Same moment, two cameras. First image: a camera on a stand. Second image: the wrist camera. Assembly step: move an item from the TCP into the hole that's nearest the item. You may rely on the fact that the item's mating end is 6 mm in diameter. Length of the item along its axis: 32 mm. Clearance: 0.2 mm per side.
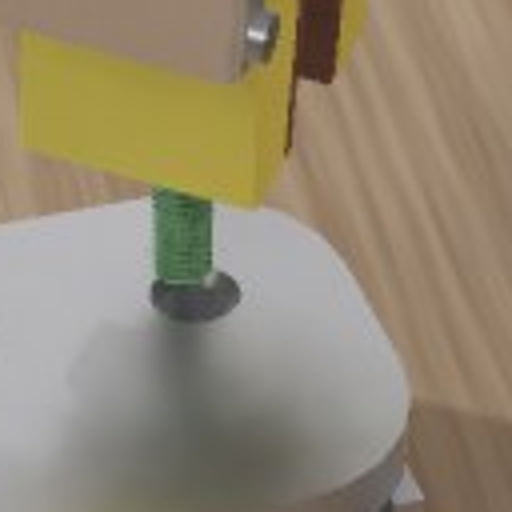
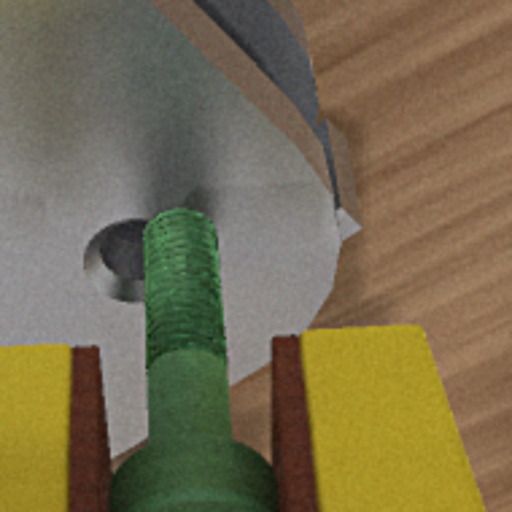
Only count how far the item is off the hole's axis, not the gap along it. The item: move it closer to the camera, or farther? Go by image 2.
Farther
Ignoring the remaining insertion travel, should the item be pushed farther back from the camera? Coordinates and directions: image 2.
Yes.
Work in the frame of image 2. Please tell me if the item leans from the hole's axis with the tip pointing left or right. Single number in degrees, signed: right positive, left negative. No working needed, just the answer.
0.0
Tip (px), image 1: (182, 267)
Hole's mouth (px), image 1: (195, 294)
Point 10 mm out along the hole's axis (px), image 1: (196, 212)
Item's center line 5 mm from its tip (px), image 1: (182, 227)
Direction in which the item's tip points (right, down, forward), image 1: [-0.03, 0.82, 0.57]
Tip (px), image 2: (180, 236)
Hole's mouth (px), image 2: (140, 261)
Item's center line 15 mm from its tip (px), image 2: (187, 369)
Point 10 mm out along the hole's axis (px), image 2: (142, 348)
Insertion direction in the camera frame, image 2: [-0.10, -0.67, 0.74]
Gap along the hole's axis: 0.2 mm
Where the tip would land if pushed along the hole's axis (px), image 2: (180, 235)
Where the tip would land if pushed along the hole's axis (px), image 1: (182, 269)
